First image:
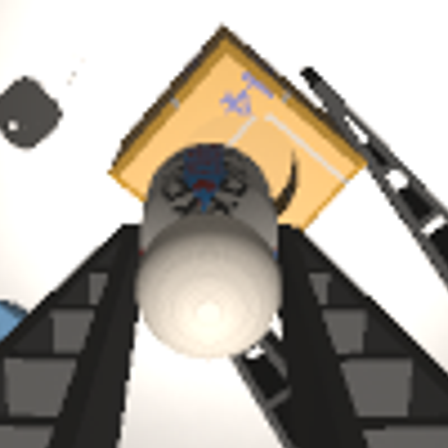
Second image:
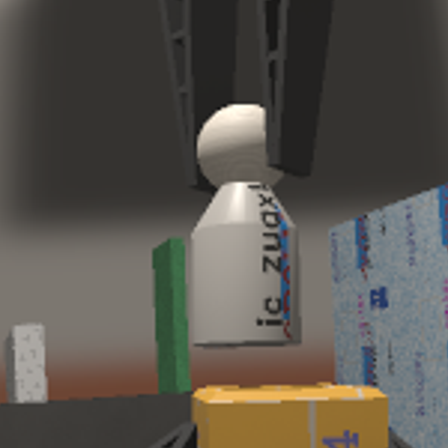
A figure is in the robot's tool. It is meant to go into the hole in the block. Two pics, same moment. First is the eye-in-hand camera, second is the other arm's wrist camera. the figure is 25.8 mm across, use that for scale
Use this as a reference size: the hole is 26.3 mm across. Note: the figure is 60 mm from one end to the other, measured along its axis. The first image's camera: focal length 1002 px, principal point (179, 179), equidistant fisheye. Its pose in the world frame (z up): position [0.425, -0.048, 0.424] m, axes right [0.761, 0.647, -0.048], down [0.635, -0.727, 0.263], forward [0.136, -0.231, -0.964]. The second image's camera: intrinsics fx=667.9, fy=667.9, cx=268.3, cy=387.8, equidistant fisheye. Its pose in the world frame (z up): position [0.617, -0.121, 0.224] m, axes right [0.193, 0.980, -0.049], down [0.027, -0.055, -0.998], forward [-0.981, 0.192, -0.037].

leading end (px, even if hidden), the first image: (209, 204)
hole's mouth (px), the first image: (237, 174)
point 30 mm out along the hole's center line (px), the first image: (241, 213)
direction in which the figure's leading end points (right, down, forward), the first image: [0.03, -0.24, 0.97]
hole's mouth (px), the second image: (277, 387)
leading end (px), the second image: (247, 345)
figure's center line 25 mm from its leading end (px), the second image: (245, 241)
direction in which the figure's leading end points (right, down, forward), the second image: [0.02, 1.00, 0.03]
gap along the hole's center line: 10.2 mm
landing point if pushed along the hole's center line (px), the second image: (248, 388)
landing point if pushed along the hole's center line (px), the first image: (209, 191)
